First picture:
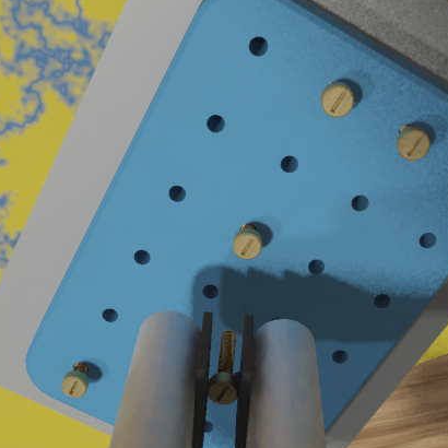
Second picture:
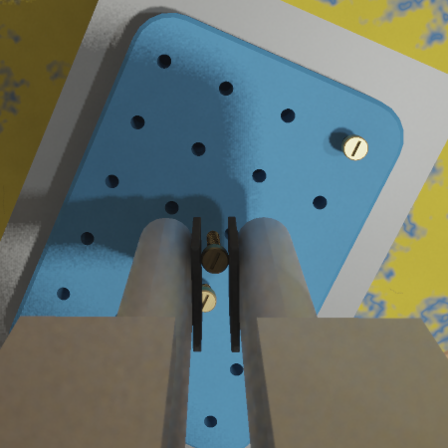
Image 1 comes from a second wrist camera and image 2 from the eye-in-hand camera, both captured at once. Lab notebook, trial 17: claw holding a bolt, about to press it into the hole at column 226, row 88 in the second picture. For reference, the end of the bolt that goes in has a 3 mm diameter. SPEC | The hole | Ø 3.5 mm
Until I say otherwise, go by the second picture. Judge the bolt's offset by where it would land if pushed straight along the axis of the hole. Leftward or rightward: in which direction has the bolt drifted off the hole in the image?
Leftward
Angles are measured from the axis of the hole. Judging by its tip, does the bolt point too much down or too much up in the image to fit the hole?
down
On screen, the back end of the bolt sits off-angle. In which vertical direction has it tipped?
Up
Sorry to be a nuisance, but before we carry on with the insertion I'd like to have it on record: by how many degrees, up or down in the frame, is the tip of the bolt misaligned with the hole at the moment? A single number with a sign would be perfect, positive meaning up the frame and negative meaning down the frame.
-2°
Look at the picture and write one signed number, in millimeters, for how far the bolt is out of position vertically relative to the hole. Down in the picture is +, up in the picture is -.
+33.0 mm
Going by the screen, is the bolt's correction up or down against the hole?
The correction is up on the screen.
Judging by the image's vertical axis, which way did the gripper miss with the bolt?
Down
